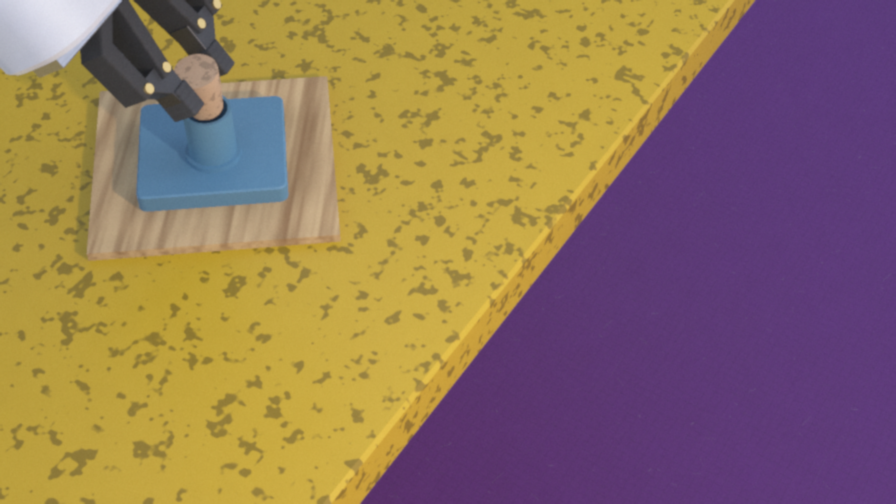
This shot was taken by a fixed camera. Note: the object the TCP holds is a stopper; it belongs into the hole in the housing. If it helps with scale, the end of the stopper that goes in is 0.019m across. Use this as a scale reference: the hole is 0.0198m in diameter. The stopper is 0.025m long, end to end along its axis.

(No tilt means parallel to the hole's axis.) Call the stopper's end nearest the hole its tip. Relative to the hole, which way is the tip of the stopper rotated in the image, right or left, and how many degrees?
Right, 4 degrees

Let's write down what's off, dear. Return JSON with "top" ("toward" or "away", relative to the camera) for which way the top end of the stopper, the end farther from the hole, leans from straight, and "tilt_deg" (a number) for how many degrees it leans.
{"top": "toward", "tilt_deg": 8}
